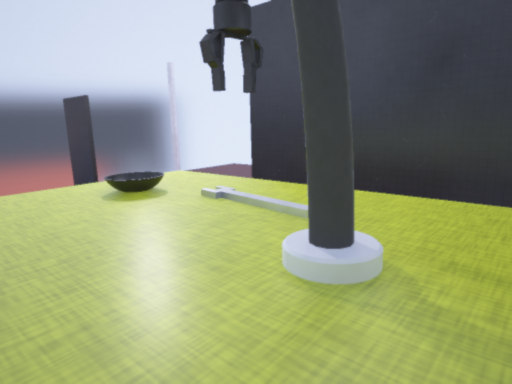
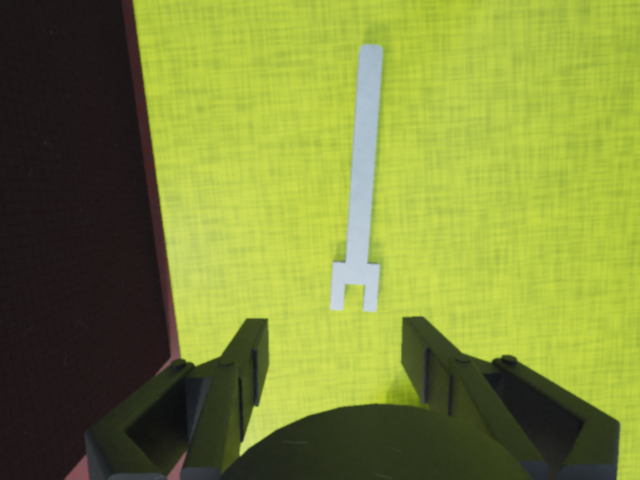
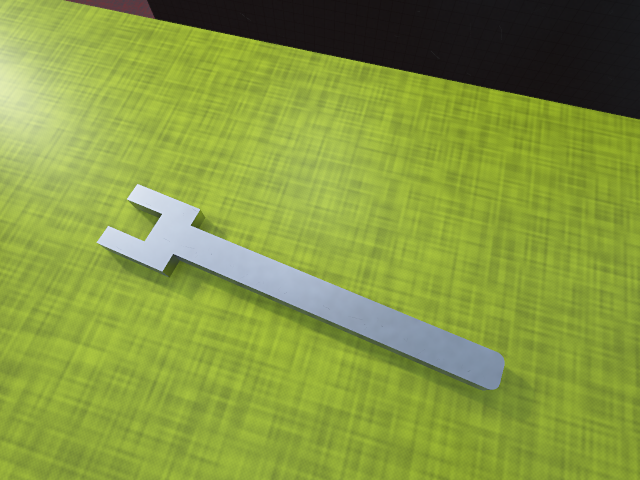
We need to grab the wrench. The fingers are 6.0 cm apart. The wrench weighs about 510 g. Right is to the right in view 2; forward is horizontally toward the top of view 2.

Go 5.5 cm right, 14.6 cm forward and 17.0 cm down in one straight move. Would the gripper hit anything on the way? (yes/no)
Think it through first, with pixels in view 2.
Path of the gripper's tip: (335, 340) to (384, 104)
Height above the table: 18.2 cm to 1.2 cm
Nothing is in the way.
Answer: no
